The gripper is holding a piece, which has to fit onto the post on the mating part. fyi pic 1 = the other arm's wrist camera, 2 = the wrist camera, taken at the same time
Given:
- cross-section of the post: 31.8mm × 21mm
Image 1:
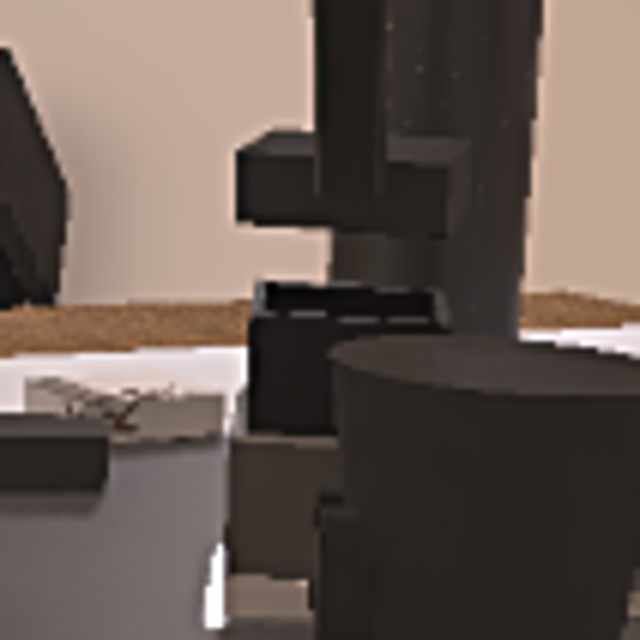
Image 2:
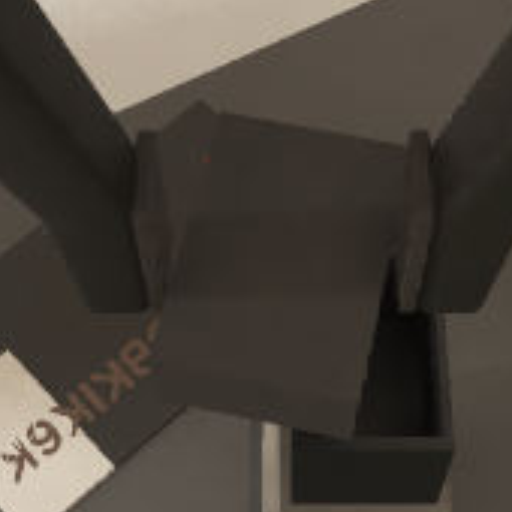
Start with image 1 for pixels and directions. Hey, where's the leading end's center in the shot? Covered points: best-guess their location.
(356, 216)

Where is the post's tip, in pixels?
(350, 301)

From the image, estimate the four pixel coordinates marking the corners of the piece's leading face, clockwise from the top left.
(234, 224), (273, 196), (469, 208), (447, 239)

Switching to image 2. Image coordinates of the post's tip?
(369, 341)

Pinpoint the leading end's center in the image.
(285, 296)

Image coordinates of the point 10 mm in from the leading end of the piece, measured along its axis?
(285, 256)

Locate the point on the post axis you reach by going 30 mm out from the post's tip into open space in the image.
(386, 215)

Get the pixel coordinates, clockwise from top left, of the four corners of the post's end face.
(291, 242), (439, 242), (454, 450), (291, 449)

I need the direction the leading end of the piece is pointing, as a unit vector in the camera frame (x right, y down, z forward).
[0.00, 0.44, 0.90]

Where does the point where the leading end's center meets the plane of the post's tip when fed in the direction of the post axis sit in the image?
(285, 340)

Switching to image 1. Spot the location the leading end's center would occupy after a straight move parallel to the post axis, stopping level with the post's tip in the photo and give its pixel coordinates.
(351, 283)

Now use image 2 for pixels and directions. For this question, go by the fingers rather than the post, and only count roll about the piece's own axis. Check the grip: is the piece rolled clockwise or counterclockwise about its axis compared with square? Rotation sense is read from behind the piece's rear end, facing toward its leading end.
Clockwise

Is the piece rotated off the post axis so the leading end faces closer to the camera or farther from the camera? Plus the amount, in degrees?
3° farther

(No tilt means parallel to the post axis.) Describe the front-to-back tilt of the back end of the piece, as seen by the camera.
Leaning toward the camera

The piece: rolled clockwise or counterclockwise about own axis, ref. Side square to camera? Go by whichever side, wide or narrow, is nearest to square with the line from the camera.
Clockwise

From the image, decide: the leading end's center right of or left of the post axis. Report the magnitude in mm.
11 mm left

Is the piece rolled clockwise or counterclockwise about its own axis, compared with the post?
Clockwise

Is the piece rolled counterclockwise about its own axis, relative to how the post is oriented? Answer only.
No
